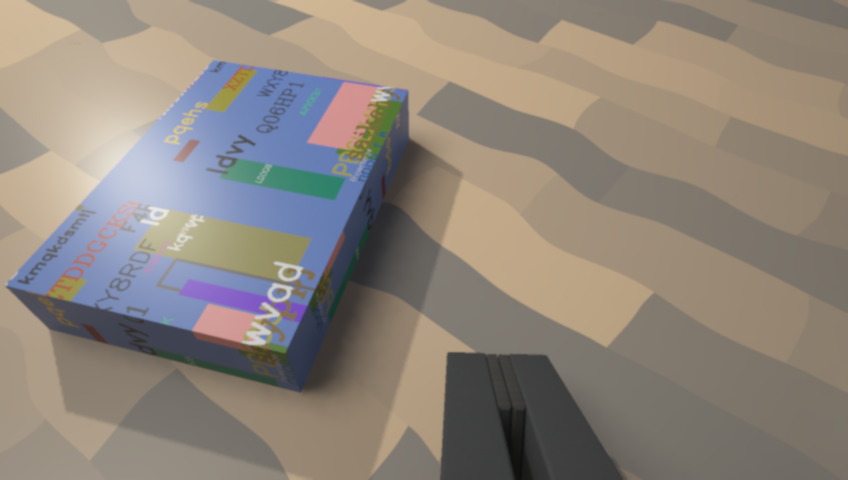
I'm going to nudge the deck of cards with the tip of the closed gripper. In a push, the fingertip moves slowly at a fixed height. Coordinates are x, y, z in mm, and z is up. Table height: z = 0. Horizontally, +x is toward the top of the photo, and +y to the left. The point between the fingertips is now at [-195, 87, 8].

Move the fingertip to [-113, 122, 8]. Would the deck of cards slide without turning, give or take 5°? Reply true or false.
false

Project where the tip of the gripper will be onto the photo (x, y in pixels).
[360, 138]

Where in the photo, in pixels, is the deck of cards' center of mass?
[249, 196]

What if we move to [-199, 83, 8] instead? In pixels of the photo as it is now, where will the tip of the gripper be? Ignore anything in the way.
[515, 407]

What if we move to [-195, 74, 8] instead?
[551, 388]

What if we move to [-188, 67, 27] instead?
[601, 310]
